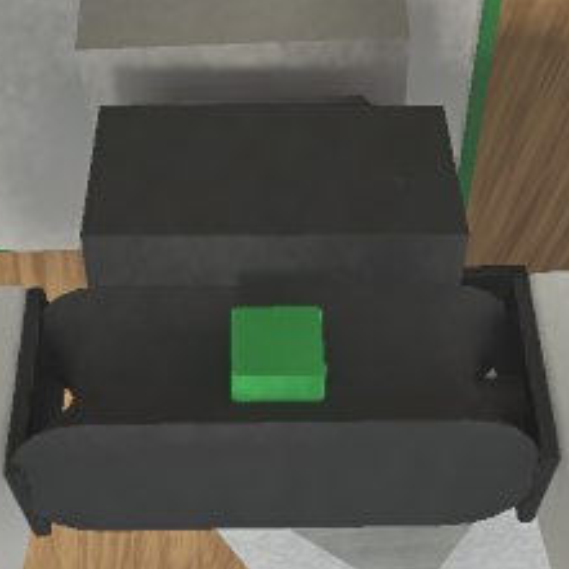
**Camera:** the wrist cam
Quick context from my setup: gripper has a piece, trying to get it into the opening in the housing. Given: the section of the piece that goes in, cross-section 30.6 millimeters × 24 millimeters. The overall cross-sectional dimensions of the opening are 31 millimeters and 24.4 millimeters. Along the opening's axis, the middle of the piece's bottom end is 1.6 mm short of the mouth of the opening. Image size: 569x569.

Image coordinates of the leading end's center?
(270,162)

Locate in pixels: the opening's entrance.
(251,152)

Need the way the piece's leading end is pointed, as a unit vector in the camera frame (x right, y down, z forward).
[-0.04, -0.70, 0.72]

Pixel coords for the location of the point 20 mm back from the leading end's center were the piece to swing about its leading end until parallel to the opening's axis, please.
(274,309)

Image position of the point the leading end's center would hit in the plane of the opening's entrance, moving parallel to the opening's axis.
(270,151)

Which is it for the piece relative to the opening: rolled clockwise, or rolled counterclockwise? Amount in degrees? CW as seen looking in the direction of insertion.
3° clockwise

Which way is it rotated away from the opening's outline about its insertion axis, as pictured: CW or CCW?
CW

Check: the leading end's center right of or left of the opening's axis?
right

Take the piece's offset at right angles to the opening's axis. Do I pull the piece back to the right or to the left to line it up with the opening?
left

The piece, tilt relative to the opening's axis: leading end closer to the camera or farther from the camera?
farther

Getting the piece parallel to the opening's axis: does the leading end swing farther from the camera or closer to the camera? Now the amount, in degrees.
10° closer

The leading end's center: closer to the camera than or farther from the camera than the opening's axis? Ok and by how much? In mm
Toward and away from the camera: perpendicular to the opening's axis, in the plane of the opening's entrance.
0.1 mm closer
